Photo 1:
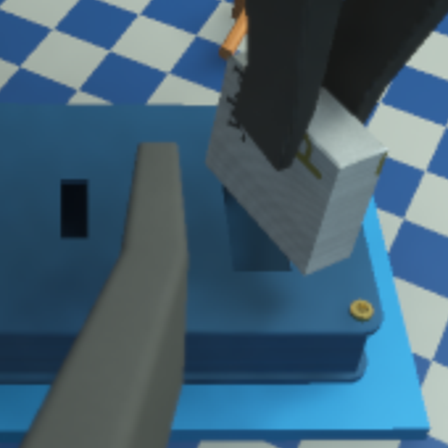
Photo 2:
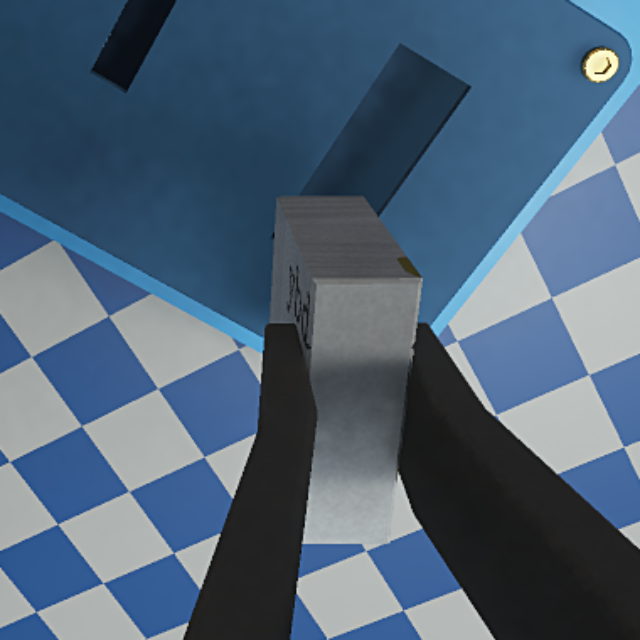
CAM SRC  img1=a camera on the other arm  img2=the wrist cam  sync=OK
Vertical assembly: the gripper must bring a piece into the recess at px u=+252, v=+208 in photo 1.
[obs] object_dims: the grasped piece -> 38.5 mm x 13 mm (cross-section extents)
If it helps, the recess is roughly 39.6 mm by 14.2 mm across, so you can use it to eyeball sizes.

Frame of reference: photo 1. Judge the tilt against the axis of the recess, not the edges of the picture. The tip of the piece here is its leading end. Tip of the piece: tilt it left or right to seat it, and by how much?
Right by 3°
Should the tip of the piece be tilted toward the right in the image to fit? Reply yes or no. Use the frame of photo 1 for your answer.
yes
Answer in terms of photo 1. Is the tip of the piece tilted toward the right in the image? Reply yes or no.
no
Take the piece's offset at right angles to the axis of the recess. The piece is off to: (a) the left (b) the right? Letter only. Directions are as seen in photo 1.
b
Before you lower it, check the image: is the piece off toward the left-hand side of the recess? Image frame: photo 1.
No
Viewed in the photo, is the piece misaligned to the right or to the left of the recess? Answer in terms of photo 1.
Right
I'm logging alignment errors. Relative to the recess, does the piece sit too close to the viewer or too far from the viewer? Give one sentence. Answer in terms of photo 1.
It sits too close to the viewer.
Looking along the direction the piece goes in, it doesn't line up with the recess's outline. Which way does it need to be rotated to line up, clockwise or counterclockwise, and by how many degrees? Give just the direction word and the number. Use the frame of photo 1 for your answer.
clockwise 29
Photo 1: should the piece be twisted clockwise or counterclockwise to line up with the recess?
clockwise
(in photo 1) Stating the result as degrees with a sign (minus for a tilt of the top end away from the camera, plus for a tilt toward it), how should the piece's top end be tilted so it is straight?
+4°
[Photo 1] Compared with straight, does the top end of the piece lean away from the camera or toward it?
away
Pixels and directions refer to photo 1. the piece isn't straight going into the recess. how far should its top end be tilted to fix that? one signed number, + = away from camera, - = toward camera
-4°
